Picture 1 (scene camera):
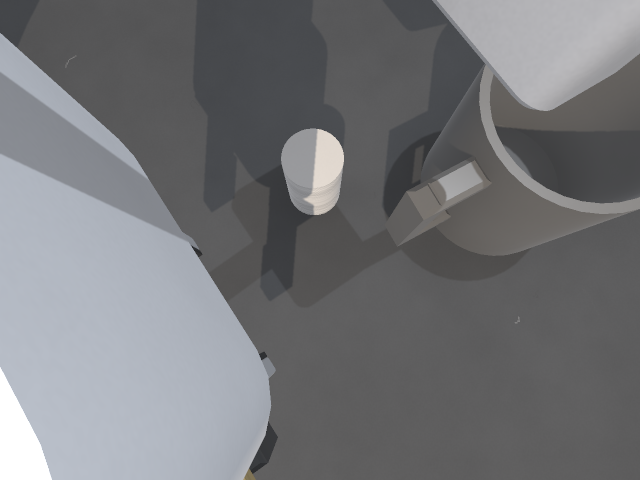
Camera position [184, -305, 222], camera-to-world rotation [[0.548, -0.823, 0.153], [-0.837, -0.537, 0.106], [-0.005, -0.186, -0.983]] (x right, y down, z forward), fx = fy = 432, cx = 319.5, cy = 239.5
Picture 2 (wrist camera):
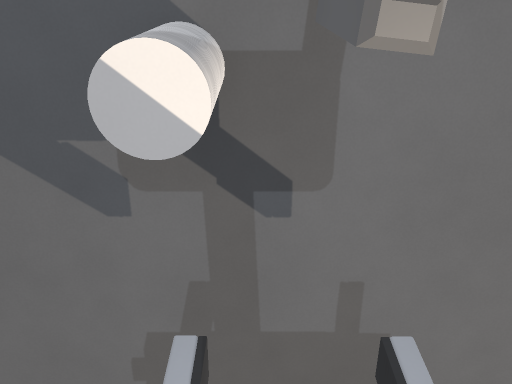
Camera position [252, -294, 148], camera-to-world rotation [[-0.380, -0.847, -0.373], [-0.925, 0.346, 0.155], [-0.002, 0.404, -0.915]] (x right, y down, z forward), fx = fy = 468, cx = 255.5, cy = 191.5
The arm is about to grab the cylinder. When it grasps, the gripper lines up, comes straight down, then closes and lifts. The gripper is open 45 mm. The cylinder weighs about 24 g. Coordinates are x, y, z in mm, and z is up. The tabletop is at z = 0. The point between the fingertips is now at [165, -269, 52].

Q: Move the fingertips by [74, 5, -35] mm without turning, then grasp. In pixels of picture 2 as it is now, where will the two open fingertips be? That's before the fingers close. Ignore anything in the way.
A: [91, 76] and [253, 77]

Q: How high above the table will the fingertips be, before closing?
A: 17 mm

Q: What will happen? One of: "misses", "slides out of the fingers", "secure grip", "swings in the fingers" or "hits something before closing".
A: secure grip

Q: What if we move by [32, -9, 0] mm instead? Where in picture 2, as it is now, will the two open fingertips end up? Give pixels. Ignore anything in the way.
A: [184, 246] and [374, 247]
